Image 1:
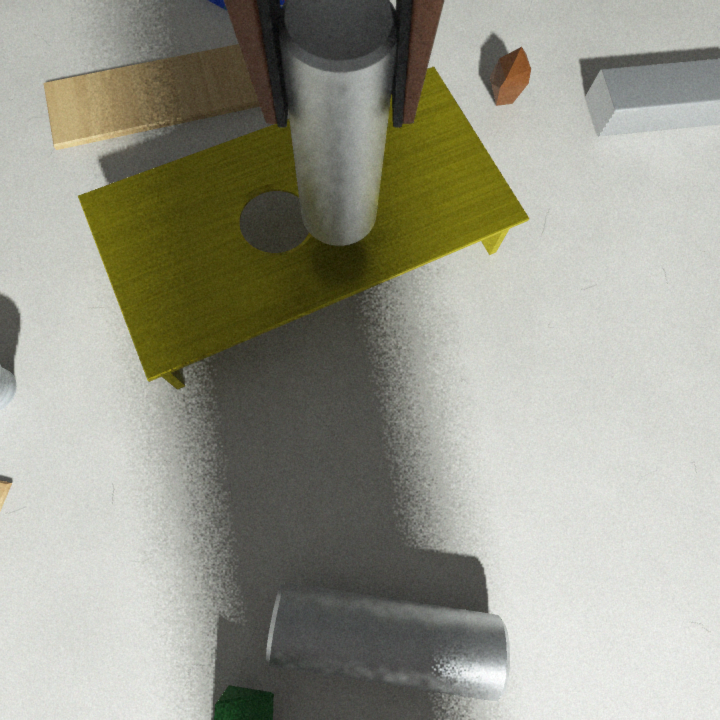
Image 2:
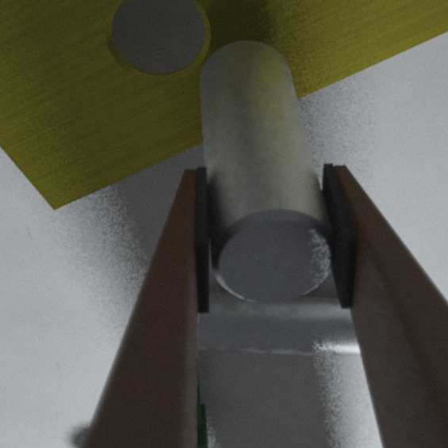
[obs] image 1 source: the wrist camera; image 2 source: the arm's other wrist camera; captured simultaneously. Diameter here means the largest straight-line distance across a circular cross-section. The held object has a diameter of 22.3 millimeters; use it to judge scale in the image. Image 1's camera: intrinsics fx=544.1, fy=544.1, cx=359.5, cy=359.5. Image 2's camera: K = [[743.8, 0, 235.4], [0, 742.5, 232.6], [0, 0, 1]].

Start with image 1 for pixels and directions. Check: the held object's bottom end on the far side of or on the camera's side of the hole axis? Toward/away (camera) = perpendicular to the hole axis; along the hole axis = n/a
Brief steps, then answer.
Image 1: tip at (339, 214), hole at (275, 218)
Image 2: tip at (245, 80), hole at (158, 35)
Let g be the gap along the axis, d the offset away from image 1's camera, and s the offset to the right in image 1
s ≈ 19.8 mm
In image 1 it looks -2.0 mm out along the axis: 0.53 g + 0.85 d - 0.09 s = -2.0
In image 2 it looks 9.5 mm out along the axis: 0.42 g - 0.88 d - 0.21 s = 9.5
Solving: g = 13.9 mm, d = -8.9 mm
Answer: camera's side
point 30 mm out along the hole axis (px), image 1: (262, 159)
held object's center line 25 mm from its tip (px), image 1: (338, 161)
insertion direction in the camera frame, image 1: [-0.03, 0.29, 0.96]
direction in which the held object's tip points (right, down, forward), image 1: [-0.04, 0.28, 0.96]
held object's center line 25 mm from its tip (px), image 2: (254, 136)
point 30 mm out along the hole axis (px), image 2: (156, 94)
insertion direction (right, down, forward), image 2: [-0.07, -0.64, 0.77]
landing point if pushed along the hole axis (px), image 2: (241, 54)
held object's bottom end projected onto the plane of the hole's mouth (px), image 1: (339, 237)
